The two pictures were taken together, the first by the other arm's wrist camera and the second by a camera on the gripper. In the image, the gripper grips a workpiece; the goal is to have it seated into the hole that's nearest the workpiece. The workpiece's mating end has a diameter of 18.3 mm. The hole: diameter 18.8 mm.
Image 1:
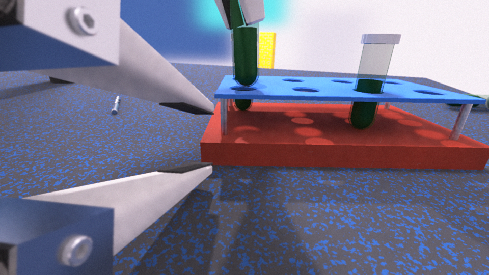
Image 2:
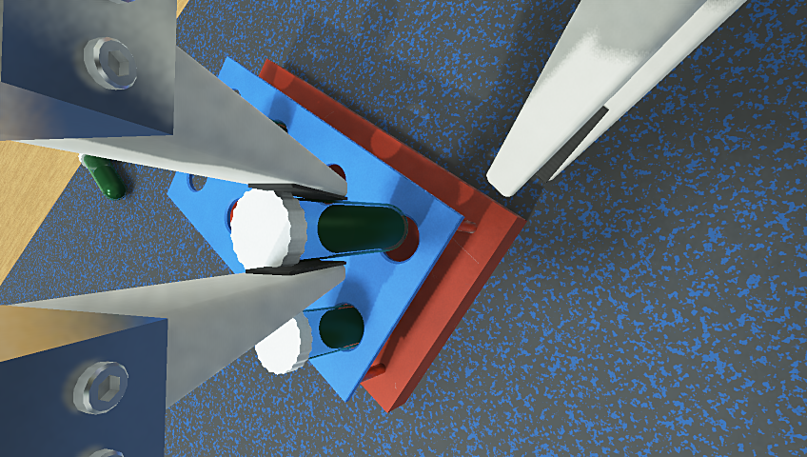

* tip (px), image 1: (246, 86)
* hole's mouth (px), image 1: (243, 88)
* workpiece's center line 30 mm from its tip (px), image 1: (245, 40)
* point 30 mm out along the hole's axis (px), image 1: (244, 42)
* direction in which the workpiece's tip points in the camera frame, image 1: [0.03, 0.95, 0.30]
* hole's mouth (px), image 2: (397, 238)
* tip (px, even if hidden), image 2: (396, 227)
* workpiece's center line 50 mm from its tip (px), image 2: (306, 229)
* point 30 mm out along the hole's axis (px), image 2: (351, 232)
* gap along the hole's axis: 2 mm
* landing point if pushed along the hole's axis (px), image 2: (398, 227)
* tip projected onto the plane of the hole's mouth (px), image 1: (246, 89)

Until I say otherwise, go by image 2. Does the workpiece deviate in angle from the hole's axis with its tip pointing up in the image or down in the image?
up

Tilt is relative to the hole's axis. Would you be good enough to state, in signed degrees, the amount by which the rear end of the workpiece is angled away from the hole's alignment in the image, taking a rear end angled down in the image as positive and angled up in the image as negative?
+5.9°
